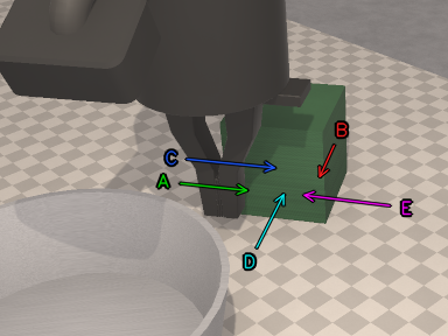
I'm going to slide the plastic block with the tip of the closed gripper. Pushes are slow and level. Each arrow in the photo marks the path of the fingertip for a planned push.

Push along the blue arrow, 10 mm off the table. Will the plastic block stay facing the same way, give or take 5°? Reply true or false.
false
